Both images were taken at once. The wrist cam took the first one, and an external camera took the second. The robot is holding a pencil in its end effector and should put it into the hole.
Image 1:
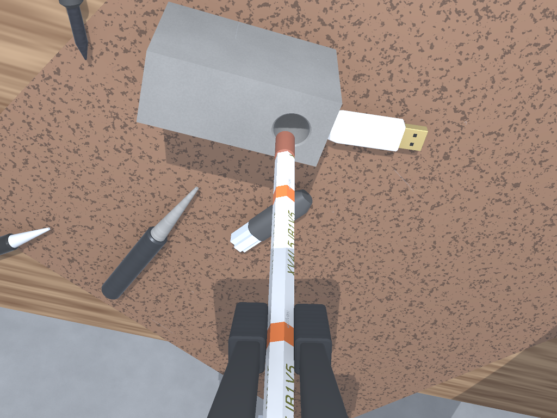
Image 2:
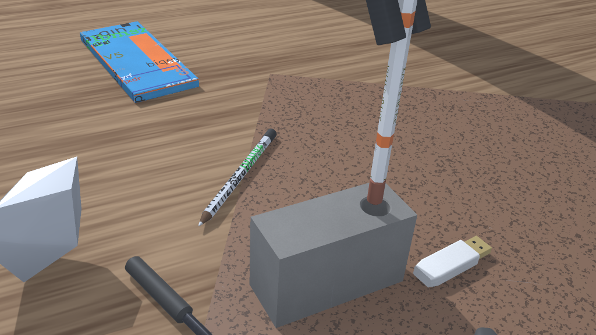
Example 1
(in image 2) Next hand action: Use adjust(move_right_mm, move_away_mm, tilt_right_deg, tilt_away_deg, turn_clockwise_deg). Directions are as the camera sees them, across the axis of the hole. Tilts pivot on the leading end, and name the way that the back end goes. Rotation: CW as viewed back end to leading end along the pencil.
adjust(1.1, 2.3, 0, 0, 0)
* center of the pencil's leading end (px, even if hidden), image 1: (285, 137)
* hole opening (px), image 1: (291, 130)
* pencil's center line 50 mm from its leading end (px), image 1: (283, 222)
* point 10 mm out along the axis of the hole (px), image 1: (291, 144)
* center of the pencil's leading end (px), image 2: (374, 201)
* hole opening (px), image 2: (375, 205)
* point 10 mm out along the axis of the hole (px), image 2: (378, 190)
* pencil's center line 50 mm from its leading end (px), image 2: (388, 115)
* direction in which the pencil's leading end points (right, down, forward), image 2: [-0.06, 0.81, 0.59]
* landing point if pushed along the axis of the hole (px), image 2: (373, 208)
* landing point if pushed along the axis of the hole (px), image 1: (285, 131)
